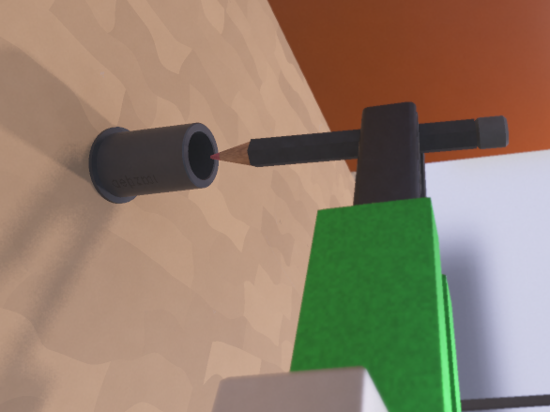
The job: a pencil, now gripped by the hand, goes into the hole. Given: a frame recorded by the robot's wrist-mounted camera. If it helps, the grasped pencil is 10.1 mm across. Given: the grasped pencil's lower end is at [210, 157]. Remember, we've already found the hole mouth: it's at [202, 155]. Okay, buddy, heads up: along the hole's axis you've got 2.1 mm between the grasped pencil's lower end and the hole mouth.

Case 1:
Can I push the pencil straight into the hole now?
Yes. It's lined up and straight, so push it straight in.
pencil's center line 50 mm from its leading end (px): [356, 144]
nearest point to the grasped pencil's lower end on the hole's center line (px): [208, 154]
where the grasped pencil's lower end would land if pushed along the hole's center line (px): [205, 157]
